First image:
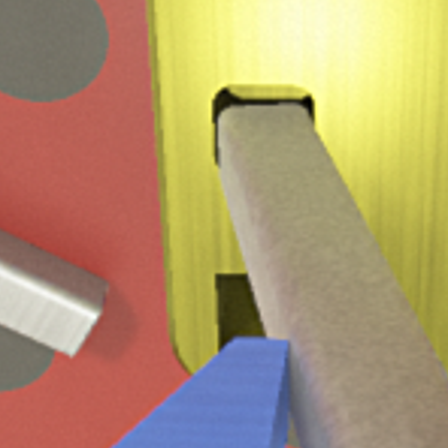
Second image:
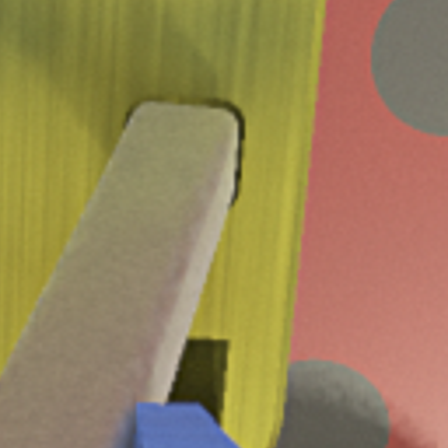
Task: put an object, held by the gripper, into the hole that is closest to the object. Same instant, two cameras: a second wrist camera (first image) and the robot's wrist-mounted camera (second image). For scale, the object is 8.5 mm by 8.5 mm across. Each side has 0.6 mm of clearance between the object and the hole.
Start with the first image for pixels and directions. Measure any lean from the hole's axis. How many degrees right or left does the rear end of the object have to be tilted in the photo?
9° left.

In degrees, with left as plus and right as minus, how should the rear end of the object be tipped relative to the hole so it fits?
+9°

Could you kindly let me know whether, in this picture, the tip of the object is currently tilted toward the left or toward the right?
The tip is tilted toward the left.

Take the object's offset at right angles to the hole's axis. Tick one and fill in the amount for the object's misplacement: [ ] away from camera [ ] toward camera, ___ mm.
Away from camera, 0.7 mm

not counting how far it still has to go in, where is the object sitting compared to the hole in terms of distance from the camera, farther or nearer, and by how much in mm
farther, 0.7 mm

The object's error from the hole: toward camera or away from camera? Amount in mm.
Away from camera, 0.7 mm.

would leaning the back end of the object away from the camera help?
yes
